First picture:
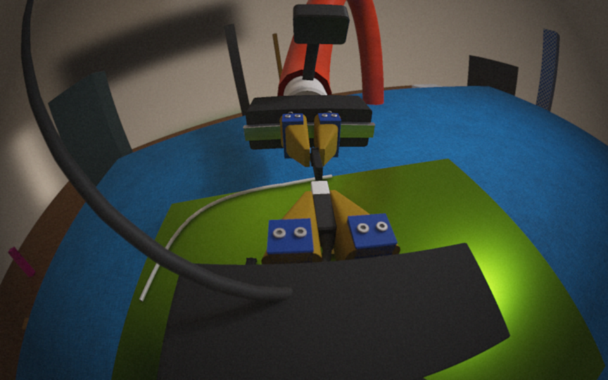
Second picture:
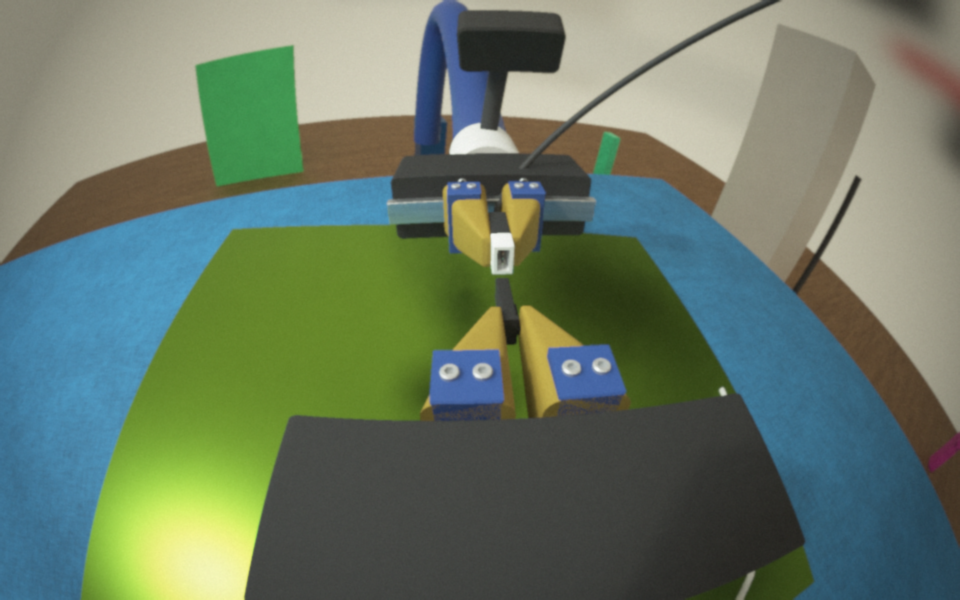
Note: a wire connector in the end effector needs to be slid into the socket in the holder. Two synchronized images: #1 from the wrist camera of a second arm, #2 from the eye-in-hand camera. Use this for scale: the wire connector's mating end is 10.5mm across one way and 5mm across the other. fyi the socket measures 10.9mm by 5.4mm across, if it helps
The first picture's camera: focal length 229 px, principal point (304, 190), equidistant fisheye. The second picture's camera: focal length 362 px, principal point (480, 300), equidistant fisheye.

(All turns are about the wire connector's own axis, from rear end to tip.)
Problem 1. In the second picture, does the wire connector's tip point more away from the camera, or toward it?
Away
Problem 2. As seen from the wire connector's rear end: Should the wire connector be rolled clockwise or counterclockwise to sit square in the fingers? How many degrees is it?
0°
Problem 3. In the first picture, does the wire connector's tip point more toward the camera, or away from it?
Toward
